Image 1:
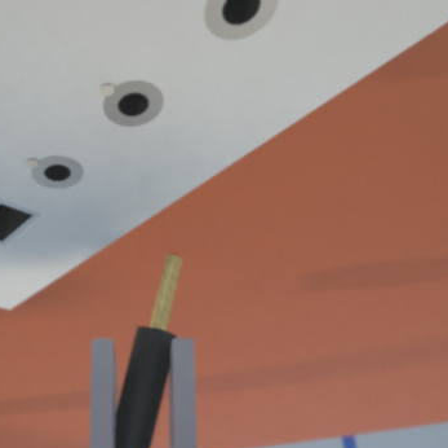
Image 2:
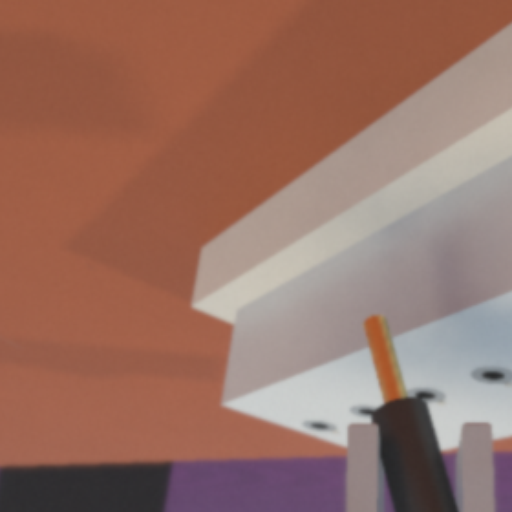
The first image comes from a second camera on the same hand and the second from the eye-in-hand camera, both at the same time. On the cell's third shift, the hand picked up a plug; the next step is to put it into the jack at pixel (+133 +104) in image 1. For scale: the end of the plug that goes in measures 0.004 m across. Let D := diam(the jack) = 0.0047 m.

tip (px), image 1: (175, 255)
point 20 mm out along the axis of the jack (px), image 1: (146, 224)
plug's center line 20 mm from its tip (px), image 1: (154, 341)
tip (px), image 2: (374, 319)
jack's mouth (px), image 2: (425, 395)
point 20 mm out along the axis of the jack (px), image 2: (417, 482)
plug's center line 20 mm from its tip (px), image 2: (402, 423)
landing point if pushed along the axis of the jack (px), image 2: (376, 299)
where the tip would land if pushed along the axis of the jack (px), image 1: (173, 240)
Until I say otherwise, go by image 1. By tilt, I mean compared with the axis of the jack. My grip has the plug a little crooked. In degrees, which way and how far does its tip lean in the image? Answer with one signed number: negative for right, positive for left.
-20.0°
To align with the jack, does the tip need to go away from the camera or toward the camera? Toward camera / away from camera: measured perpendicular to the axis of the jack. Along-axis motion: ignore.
toward
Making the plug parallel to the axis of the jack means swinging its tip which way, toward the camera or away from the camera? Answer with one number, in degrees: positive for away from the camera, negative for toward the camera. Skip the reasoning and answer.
7.2
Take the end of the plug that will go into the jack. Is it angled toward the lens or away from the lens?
Toward the lens
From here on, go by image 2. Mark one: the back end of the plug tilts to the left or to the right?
right
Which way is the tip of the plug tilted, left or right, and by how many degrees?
Left, 18.5 degrees
